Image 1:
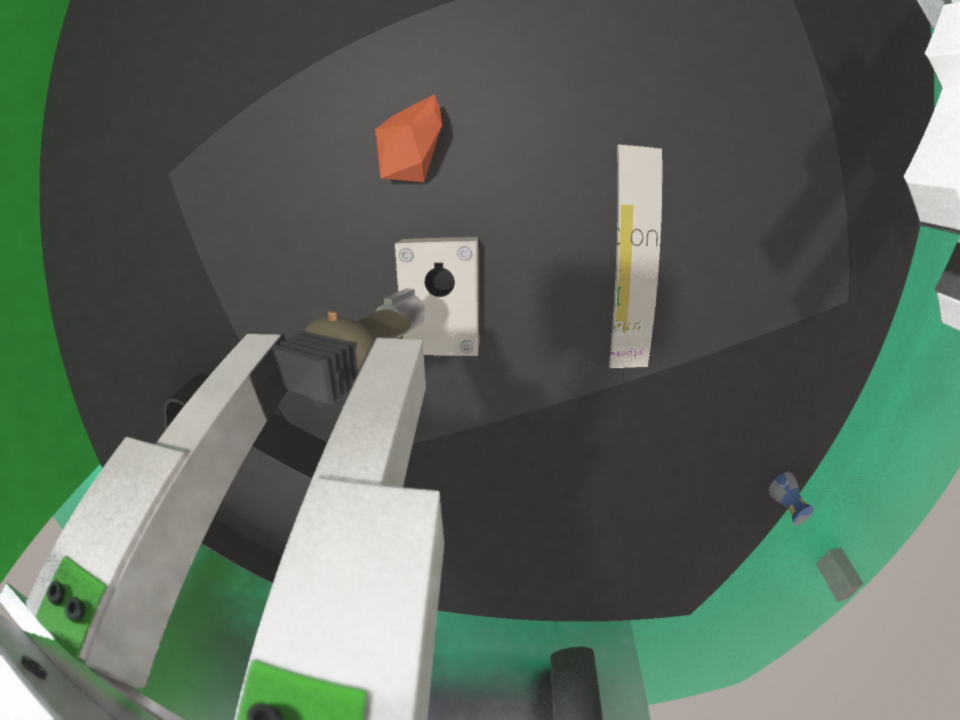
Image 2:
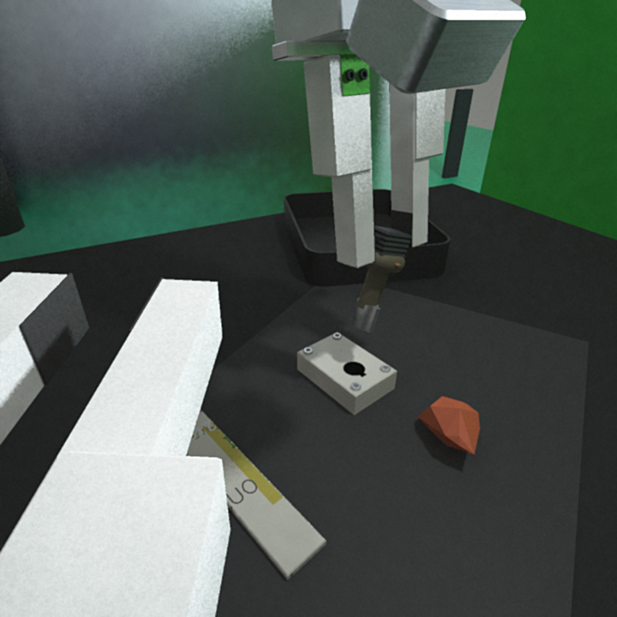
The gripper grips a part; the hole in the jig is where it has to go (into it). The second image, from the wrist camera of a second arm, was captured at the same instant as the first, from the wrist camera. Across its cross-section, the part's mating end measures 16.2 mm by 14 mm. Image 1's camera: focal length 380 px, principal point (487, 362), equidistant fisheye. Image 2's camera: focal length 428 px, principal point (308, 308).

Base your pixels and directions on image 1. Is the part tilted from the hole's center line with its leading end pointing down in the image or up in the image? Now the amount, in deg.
1° down

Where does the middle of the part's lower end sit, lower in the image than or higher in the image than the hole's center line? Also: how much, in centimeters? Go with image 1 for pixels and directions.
0.44 cm lower

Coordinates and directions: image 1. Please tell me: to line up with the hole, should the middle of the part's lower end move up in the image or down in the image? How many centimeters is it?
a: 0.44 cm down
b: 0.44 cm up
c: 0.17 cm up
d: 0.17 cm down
b

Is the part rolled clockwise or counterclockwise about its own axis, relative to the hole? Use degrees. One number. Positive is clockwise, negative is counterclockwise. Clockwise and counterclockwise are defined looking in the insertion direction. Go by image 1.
+3

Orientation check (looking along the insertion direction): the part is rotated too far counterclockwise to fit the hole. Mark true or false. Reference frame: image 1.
False

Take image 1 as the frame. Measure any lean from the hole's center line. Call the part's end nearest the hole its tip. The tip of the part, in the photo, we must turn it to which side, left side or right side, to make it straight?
left

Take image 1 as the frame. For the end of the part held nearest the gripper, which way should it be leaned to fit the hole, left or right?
right

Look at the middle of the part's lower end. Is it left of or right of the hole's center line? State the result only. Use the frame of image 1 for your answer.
left

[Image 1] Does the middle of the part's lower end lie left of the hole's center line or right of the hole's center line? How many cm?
0.77 cm left

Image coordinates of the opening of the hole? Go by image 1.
(439, 282)

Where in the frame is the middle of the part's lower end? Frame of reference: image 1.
(411, 309)

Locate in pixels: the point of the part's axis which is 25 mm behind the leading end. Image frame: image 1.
(375, 329)

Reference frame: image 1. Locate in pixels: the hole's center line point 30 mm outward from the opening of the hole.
(428, 300)

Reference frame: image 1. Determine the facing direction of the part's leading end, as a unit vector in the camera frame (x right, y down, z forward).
[0.35, -0.40, 0.85]

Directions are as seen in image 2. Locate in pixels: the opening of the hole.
(354, 368)

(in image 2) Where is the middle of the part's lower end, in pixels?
(360, 326)

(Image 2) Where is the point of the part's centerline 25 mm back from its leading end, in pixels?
(372, 290)

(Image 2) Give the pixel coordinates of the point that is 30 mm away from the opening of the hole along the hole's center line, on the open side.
(356, 331)

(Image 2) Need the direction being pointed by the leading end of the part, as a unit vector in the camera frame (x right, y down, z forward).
[-0.26, 0.91, 0.33]

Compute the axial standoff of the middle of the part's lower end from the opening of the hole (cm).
2.85

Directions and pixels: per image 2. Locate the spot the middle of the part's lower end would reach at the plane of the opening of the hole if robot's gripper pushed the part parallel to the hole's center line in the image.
(357, 360)

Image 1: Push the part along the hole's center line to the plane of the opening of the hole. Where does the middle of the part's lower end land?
(424, 291)
